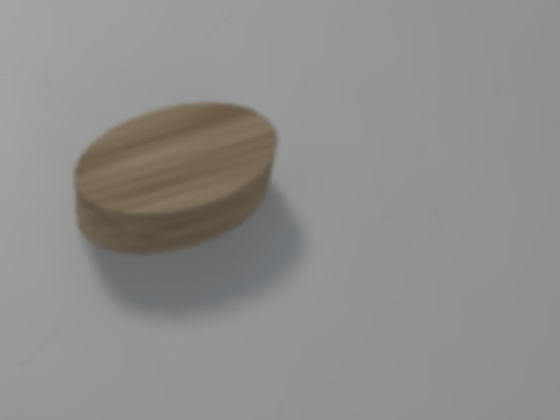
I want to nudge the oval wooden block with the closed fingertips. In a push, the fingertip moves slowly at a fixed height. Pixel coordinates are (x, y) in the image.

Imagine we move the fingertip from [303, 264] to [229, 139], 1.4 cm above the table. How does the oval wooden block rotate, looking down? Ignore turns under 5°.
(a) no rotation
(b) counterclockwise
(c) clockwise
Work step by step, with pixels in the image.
In the image, it goes mostly up.
The center of mass is at [175, 178].
The push's line passes right of the center of mass.
Pushing up, right of the center of mass, turns it counterclockwise.
Answer: b
